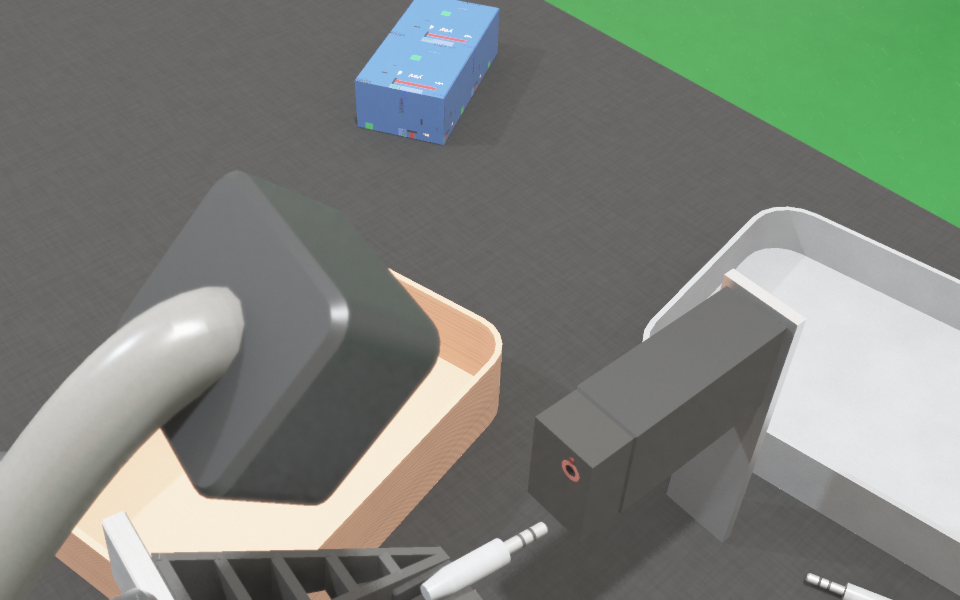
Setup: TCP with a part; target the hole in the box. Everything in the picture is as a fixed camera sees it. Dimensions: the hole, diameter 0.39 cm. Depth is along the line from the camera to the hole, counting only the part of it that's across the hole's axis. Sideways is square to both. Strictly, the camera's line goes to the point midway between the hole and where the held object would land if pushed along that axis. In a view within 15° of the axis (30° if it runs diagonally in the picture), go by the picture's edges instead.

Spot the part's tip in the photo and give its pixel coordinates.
[544, 527]

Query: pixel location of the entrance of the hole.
[570, 470]

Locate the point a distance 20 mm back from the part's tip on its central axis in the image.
[483, 561]

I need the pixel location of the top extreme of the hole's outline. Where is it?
[566, 465]

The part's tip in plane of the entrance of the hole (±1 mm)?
no

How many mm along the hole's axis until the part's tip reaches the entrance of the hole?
20.1 mm

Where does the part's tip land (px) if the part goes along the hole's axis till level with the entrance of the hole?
[599, 486]

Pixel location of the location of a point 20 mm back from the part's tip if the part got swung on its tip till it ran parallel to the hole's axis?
[486, 570]

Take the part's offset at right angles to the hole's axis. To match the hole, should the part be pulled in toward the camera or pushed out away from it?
Pushed out

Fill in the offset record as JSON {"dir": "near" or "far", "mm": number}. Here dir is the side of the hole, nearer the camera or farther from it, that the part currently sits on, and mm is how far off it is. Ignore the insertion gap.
{"dir": "near", "mm": 8.3}

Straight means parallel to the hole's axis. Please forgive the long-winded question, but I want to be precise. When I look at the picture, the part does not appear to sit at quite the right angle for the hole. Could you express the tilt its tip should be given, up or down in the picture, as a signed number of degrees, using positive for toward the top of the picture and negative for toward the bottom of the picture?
+7°

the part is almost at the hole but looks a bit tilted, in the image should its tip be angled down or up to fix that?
its tip should be angled up.

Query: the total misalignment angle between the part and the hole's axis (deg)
7°
